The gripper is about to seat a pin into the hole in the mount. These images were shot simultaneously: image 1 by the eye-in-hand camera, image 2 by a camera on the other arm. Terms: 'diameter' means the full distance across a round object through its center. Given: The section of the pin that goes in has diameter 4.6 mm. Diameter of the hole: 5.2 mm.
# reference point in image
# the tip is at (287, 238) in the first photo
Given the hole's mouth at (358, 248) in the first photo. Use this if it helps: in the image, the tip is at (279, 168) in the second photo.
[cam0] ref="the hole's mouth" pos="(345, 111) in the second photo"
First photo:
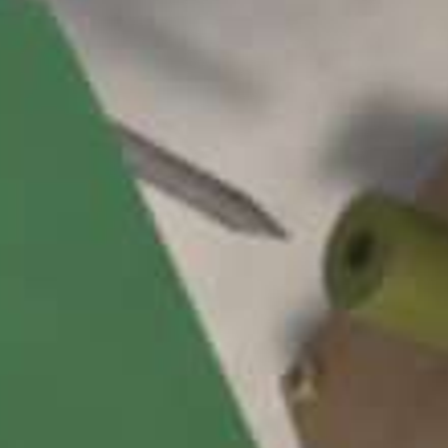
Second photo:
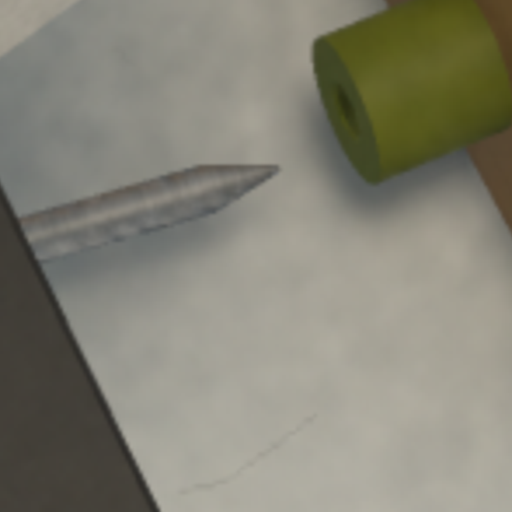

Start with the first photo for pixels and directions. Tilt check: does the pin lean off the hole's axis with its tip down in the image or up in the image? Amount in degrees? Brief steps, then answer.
Tip at (287, 238)
20 mm back along its center line: (148, 162)
If it were straight, that would be at (137, 176)
The difference has a component of 17.3 px up in the image
At about 8.87 px/mm, that's 17.3 / 8.87 = 2.0 mm
Its tail end leans asin(2.0 / 20) = 6° that way, so its tip points down in the image
So: down, 6°
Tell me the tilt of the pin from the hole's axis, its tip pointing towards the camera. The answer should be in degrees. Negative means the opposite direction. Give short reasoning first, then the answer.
Tip at (287, 238)
20 mm back along its center line: (148, 162)
If it were straight, that would be at (137, 176)
The difference has a component of 4.1 px closer to the camera
At about 3.31 px/mm, that's 4.1 / 3.31 = 1.2 mm
Its tail end leans asin(1.2 / 20) = 3° that way, so its tip points farther from the camera
So: -3
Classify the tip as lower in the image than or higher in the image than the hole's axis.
lower
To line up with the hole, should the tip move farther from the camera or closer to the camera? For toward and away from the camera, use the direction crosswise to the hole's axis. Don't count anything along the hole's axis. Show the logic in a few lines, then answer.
The first photo: tip at (287, 238), hole at (358, 248)
The second photo: tip at (279, 168), hole at (345, 111)
Let g be the gap along the axis, d the offset away from the first photo's camera, and s the offset downward in the first photo
s ≈ 2.1 mm
In the first photo it looks 7.6 mm out along the axis: 0.86 g + 0.51 d = 7.6
In the second photo it looks 2.4 mm across the axis (down is positive): 0.79 d + 0.61 s = 2.4
Solving: g = 8.0 mm, d = 1.4 mm
So: closer
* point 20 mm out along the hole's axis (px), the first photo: (210, 186)
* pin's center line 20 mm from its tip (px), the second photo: (71, 228)
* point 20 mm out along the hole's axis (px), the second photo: (149, 193)
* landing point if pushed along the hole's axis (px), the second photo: (357, 135)
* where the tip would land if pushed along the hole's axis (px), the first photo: (345, 262)
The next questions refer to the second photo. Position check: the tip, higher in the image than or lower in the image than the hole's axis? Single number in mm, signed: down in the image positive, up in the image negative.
2.4
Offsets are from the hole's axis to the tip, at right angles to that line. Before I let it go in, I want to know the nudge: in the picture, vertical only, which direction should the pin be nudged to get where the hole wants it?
Up
